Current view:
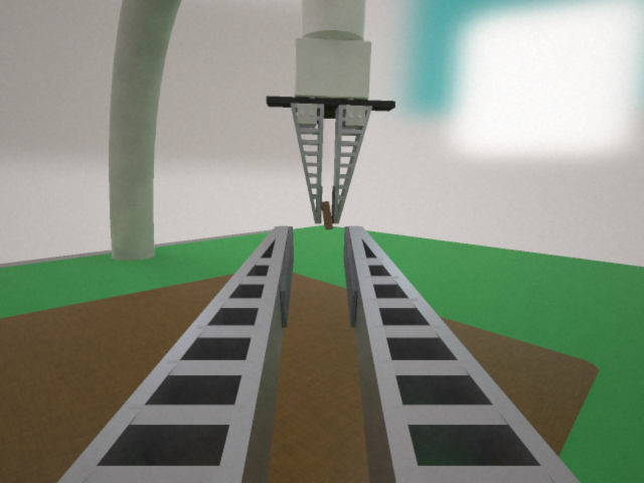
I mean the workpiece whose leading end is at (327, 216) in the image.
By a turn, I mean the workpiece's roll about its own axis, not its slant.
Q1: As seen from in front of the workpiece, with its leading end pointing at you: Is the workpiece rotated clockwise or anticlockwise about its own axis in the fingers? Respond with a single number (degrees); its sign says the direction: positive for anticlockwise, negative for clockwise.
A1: 10

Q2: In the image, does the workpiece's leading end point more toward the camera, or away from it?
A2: toward

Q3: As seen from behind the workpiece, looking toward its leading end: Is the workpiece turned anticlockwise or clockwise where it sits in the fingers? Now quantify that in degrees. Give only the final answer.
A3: clockwise, 10°

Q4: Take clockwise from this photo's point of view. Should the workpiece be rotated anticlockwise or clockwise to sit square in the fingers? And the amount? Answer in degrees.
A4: clockwise, 10°
